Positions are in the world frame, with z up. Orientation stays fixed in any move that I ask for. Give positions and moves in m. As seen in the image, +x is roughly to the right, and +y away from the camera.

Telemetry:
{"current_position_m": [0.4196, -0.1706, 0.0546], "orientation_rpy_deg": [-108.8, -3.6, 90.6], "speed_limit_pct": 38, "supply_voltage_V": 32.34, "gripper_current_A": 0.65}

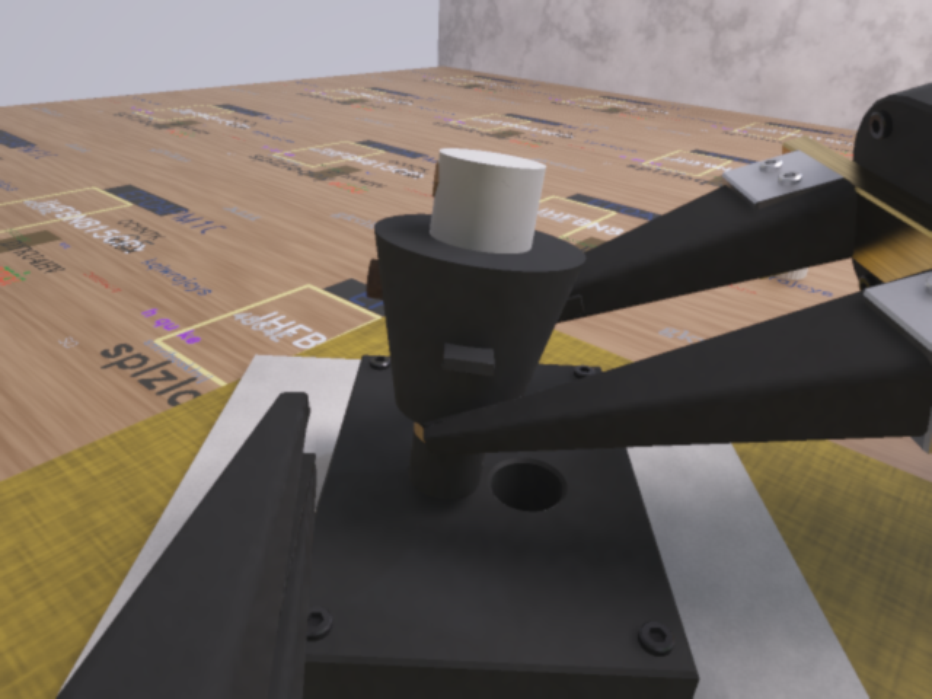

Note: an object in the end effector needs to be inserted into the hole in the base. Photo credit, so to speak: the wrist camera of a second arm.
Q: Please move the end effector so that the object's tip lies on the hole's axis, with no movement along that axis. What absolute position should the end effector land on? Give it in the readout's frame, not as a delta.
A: [0.4365, -0.1689, 0.0546]
